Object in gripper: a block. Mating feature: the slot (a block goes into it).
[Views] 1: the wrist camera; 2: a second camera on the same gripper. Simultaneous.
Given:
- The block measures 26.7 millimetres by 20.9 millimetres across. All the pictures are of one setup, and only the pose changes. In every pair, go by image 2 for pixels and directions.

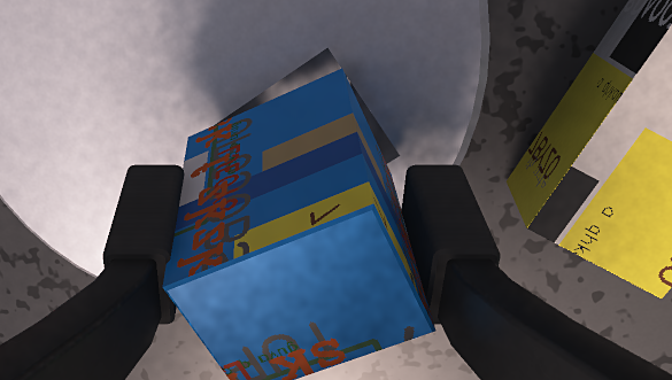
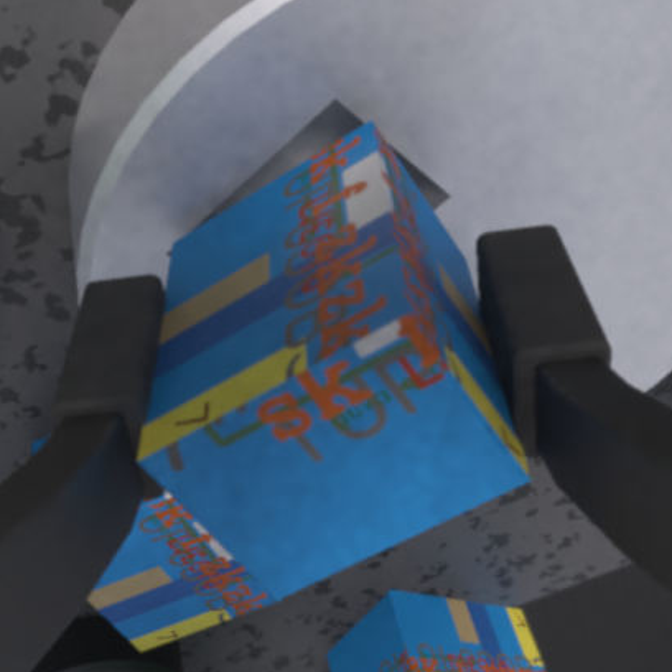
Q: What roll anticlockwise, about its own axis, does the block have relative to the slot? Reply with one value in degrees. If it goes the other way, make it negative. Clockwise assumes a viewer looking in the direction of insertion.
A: -10.5
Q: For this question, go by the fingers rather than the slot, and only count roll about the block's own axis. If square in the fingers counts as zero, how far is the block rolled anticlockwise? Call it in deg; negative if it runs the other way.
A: 26.2
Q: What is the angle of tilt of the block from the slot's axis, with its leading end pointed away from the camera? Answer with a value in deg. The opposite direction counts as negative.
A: 13.6
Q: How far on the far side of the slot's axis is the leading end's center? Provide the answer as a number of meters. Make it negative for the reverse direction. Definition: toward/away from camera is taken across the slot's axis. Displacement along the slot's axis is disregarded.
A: 0.000
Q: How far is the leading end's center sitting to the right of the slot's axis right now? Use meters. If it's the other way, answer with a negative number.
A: 0.000
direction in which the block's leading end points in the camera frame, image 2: [0.00, -0.55, 0.84]

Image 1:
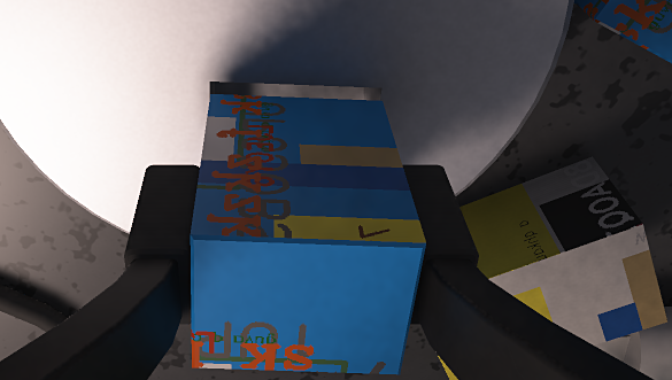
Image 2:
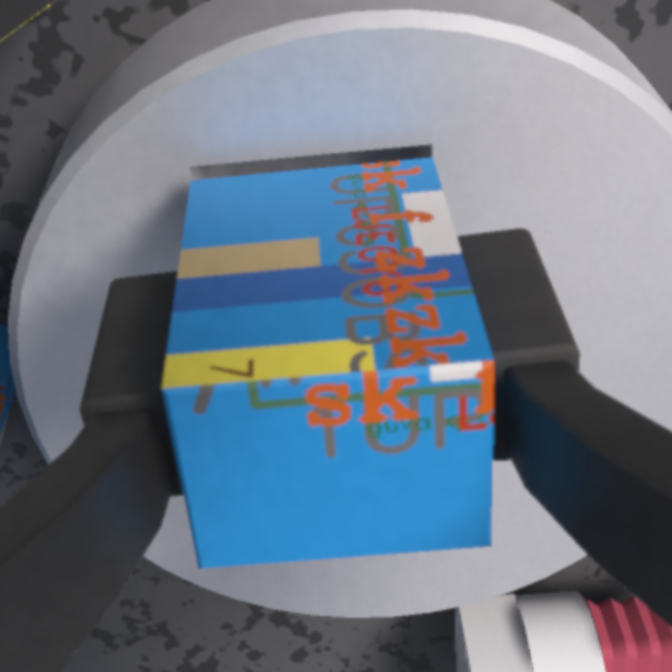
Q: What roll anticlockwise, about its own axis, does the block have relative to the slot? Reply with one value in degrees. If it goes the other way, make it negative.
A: 0.0
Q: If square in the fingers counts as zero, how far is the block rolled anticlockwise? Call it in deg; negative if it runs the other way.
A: -2.4
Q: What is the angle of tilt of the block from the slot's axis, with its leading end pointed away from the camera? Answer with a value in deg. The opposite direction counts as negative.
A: 0.0
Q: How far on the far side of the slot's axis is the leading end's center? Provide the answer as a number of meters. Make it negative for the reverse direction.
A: 0.000
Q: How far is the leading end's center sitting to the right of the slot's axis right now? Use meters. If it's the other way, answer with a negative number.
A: 0.000
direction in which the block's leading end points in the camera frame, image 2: [-0.01, -0.55, 0.84]

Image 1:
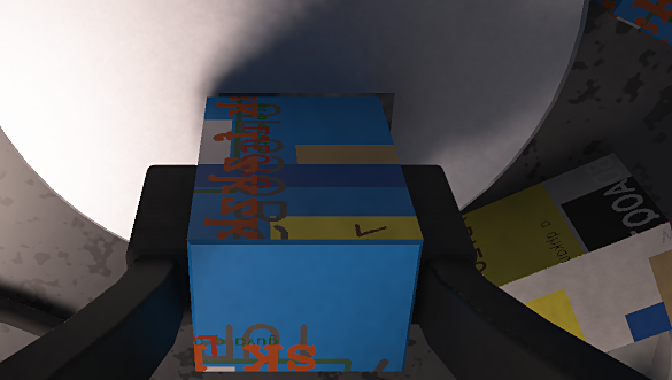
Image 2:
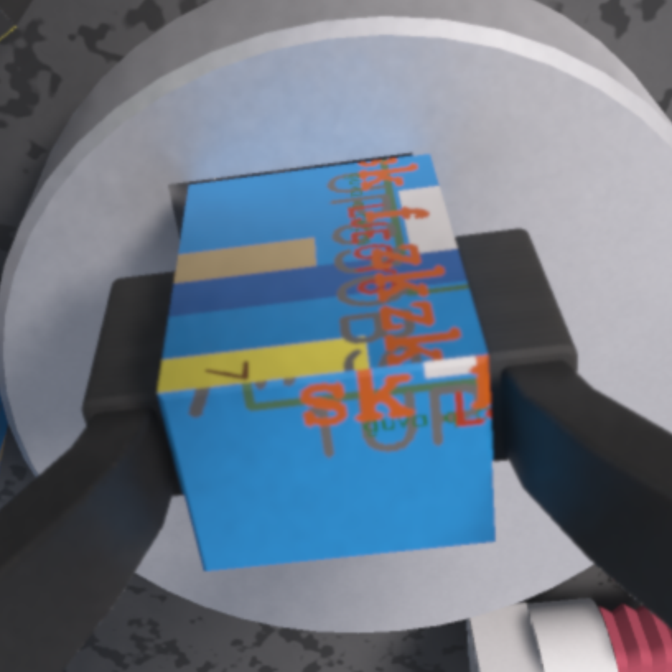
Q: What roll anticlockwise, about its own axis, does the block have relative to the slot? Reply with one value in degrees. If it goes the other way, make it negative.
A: 0.0
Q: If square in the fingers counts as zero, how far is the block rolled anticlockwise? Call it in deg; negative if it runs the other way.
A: 0.0
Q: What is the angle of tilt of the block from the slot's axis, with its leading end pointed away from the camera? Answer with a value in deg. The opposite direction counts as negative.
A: 0.0
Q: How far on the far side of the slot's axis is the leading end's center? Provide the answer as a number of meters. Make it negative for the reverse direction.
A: 0.000
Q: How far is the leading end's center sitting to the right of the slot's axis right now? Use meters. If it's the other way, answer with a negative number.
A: 0.002
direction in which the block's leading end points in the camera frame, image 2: [0.00, -0.55, 0.84]
